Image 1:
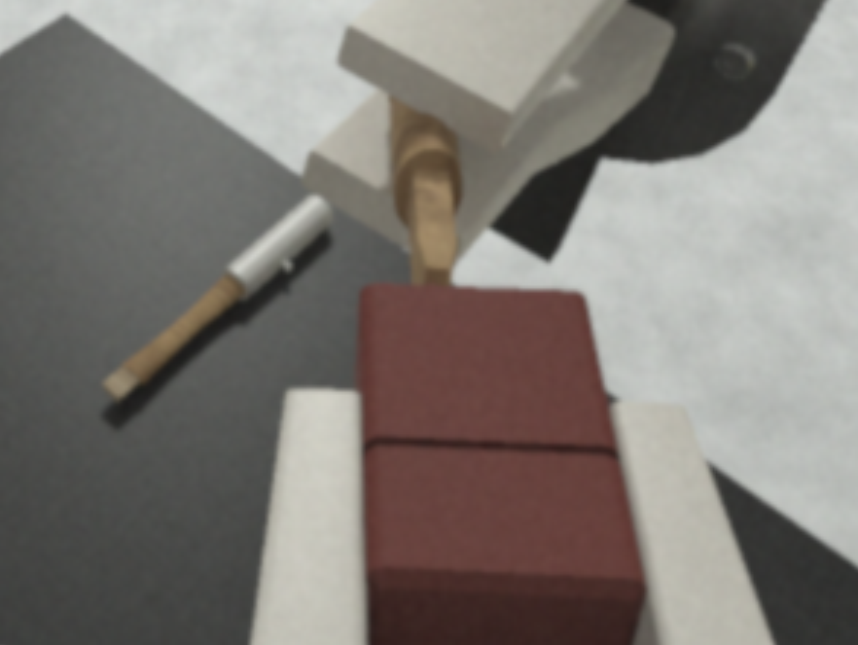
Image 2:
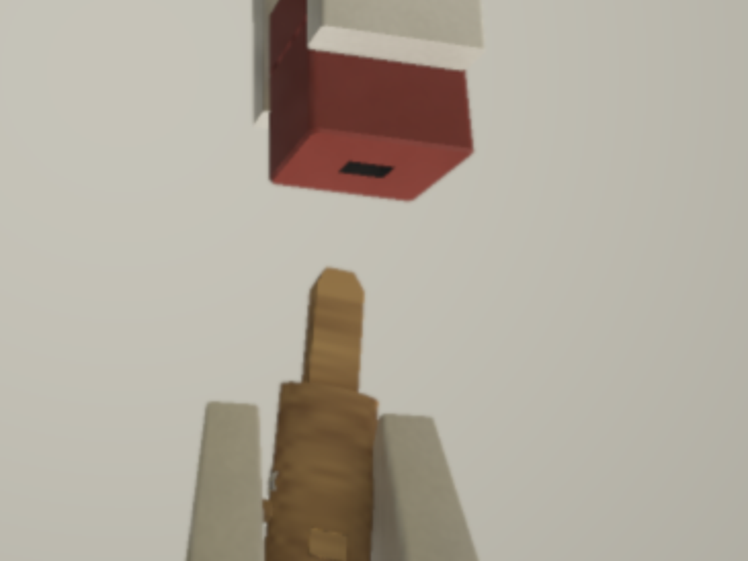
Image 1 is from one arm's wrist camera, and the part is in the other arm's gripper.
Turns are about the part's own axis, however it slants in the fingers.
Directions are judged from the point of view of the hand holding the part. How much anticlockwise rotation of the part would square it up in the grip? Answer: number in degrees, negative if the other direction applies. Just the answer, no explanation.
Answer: +9
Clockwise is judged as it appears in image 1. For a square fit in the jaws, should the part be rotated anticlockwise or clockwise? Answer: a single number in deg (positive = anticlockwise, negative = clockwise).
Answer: -9
